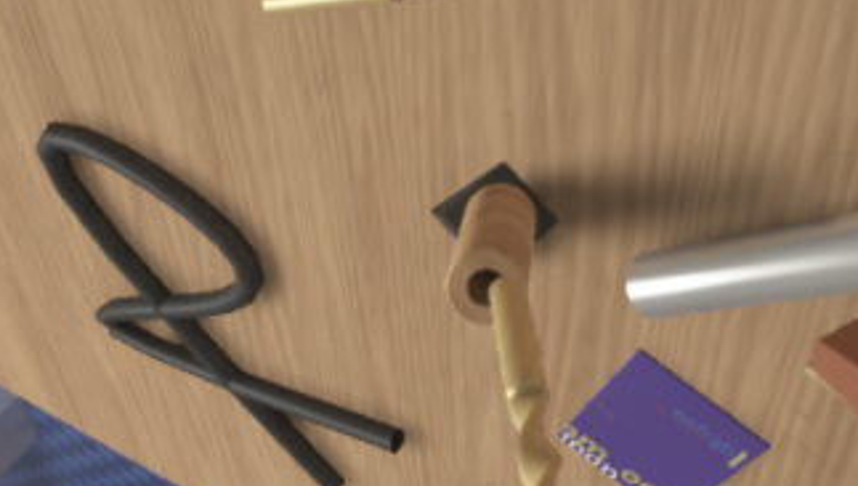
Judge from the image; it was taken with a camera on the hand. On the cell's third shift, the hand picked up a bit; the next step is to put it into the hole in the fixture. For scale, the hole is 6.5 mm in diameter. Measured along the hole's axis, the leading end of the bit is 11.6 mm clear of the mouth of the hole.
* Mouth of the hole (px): [486, 287]
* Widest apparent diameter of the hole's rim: 40 px
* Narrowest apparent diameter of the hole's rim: 38 px
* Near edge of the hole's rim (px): [489, 268]
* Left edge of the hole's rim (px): [466, 284]
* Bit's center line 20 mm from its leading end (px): [520, 355]
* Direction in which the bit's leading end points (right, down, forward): [0.00, -0.53, 0.85]
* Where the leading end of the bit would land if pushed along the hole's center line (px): [511, 266]
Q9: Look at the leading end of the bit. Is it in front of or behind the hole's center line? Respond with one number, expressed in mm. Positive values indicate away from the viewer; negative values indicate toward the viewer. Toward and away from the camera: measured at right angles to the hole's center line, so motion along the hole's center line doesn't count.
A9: -4.2
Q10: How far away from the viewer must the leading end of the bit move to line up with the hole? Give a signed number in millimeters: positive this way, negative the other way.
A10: 4.2
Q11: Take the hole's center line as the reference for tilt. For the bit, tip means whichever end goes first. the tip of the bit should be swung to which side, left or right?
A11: right
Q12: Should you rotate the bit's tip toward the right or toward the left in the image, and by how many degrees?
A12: Toward the right, 9°
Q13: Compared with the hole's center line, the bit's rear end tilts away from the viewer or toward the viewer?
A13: Away
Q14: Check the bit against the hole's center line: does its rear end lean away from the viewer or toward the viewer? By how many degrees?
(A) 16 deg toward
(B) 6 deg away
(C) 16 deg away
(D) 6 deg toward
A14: B
